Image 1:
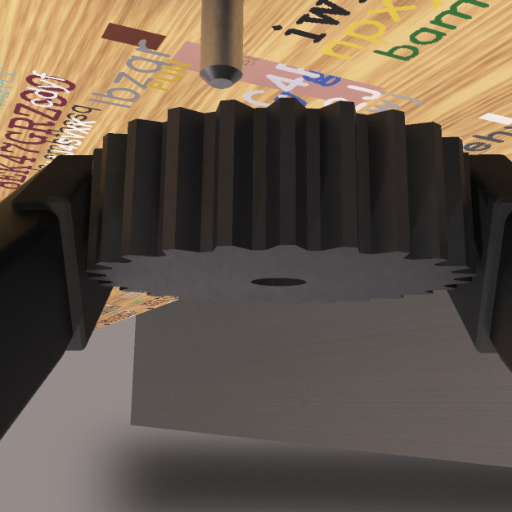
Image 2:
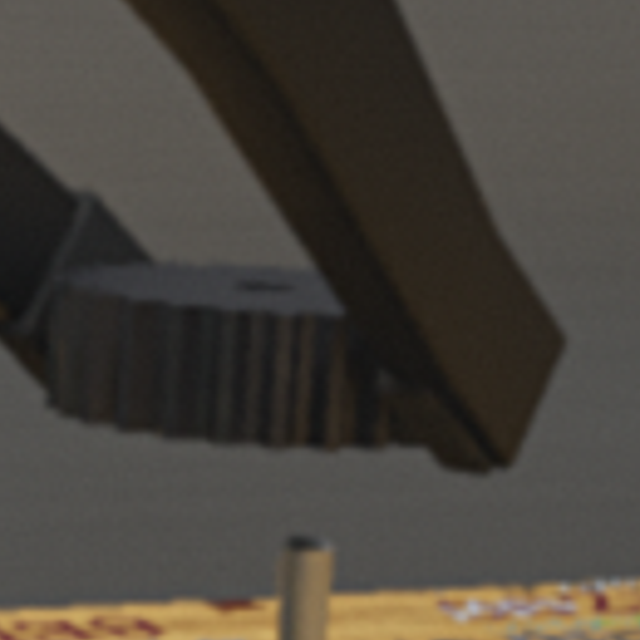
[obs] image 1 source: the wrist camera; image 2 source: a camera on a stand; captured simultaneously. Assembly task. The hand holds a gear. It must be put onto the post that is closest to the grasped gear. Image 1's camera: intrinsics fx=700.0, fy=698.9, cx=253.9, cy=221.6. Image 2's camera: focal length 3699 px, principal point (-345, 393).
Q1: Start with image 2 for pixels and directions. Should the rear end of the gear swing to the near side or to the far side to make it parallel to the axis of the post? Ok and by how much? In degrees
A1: 1 degree to the near side
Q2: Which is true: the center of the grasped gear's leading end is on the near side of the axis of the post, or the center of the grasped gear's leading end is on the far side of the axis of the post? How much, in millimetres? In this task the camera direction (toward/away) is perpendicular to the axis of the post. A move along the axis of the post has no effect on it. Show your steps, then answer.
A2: Image 2: leading end at (255, 416), post at (307, 535)
Image 1: leading end at (279, 170), post at (220, 83)
Let g be the gap along the axis, d the offset away from image 2's camera, and s the offset to the right in image 2
s ≈ -7.1 mm
In image 2 it looks 14.4 mm out along the axis: 0.98 g + 0.19 d = 14.4
In image 1 it looks 8.6 mm across the axis (right is positive): 0.64 d - 0.77 s = 8.6
Solving: g = 13.7 mm, d = 4.9 mm
Answer: 4.9 mm to the far side
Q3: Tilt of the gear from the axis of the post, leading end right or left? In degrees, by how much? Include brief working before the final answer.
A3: Leading end at (255, 416)
10 mm back along its center line: (260, 336)
If it were straight, that would be at (259, 336)
The difference has a component of 1.2 px right
At about 8.16 px/mm, that's 1.2 / 8.16 = 0.1 mm
Its rear end leans asin(0.1 / 10) = 1° that way, so its leading end points left
Answer: 1 degree left
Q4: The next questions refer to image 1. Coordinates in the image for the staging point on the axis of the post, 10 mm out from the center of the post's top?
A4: (219, 146)
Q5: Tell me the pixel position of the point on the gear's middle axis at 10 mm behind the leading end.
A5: (278, 238)
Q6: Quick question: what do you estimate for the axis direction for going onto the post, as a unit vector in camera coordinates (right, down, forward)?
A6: [0.01, -0.97, 0.25]
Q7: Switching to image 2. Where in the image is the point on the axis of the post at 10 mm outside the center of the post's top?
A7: (311, 455)
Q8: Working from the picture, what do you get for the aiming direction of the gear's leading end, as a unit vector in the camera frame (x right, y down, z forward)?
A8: [-0.04, 0.99, 0.15]
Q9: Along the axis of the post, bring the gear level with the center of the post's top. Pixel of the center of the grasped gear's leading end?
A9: (249, 524)
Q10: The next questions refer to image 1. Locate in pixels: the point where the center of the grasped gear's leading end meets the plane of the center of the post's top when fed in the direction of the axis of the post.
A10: (278, 83)
